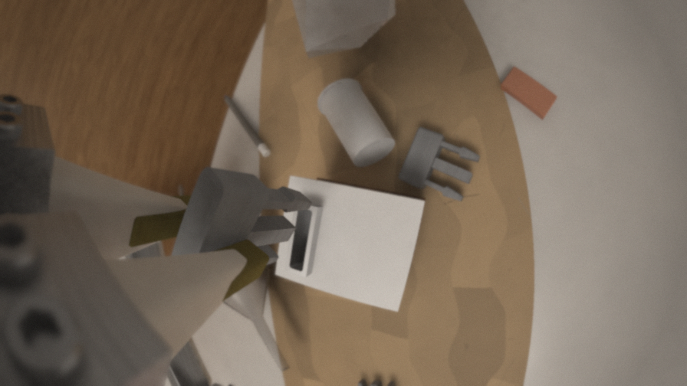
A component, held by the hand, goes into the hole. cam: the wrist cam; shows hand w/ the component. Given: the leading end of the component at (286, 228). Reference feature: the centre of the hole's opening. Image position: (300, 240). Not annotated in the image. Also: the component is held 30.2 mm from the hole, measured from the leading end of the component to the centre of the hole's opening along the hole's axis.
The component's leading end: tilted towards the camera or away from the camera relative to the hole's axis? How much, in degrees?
6 deg towards
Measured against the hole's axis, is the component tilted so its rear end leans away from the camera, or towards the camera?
away
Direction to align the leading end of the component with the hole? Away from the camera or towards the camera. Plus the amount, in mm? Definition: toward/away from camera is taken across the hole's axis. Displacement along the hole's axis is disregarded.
12.6 mm away
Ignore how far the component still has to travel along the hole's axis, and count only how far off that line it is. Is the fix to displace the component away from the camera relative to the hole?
Yes
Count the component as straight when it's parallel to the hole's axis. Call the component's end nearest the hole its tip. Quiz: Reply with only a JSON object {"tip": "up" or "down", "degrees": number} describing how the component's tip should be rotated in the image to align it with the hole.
{"tip": "up", "degrees": 5}
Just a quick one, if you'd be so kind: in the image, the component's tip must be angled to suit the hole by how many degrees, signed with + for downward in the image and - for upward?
-5°
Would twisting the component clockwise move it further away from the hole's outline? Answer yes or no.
Yes
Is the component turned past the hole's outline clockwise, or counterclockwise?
clockwise
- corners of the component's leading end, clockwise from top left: (299, 190), (312, 202), (275, 262), (264, 250)
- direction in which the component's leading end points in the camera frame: [0.41, 0.06, 0.91]
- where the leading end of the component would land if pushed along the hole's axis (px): (319, 220)
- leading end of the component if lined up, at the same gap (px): (263, 253)
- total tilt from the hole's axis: 8 deg
